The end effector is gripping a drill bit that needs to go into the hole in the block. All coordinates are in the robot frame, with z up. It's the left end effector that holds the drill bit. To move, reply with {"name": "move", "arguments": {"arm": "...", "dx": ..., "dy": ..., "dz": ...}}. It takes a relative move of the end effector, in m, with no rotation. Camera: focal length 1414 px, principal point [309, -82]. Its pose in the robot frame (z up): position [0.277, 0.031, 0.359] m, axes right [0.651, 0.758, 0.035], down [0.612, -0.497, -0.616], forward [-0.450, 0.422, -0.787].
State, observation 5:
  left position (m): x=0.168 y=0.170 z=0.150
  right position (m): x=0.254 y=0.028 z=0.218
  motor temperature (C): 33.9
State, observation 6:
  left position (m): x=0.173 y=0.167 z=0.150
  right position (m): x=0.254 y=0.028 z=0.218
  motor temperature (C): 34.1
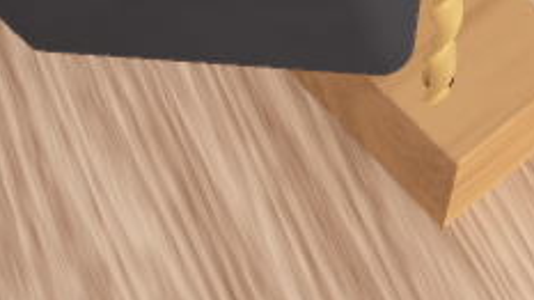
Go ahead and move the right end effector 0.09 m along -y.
{"name": "move", "arguments": {"arm": "right", "dx": 0.000, "dy": -0.090, "dz": 0.000}}
